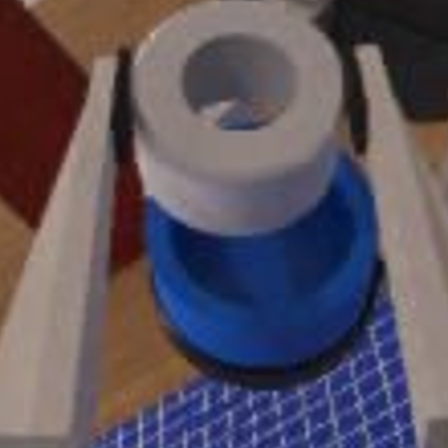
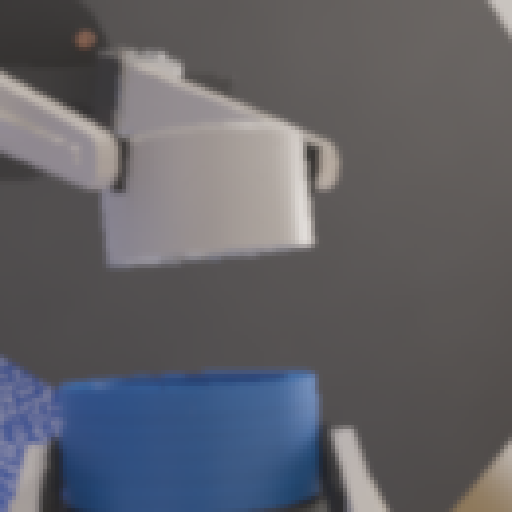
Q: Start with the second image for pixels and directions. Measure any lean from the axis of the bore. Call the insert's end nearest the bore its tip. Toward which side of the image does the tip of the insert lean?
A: Right
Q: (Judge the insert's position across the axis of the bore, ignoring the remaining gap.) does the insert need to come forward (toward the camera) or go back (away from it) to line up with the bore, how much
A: back, 2 mm
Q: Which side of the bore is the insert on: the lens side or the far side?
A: the lens side
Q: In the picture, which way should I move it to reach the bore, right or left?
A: left
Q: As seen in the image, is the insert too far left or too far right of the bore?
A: Too far right
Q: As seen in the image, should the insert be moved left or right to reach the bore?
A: Left
